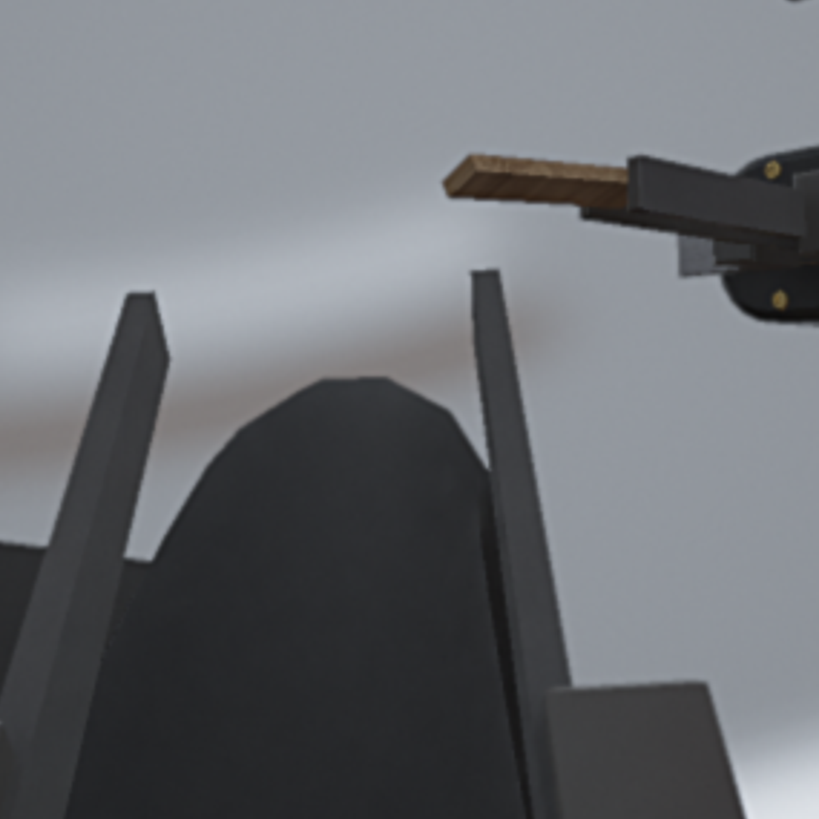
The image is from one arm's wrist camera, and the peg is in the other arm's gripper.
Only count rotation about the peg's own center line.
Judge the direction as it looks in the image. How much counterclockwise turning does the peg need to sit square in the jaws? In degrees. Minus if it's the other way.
-25
